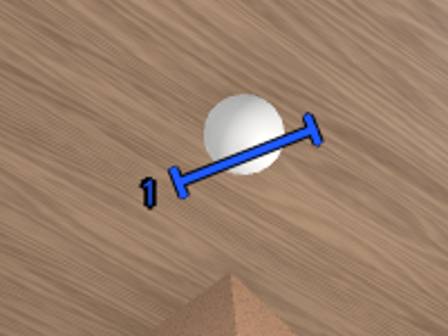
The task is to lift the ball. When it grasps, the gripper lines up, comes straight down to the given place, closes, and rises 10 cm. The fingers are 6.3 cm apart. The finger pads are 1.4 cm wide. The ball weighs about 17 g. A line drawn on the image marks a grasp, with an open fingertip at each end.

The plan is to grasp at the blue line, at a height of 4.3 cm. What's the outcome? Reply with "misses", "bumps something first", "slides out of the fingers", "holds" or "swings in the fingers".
misses
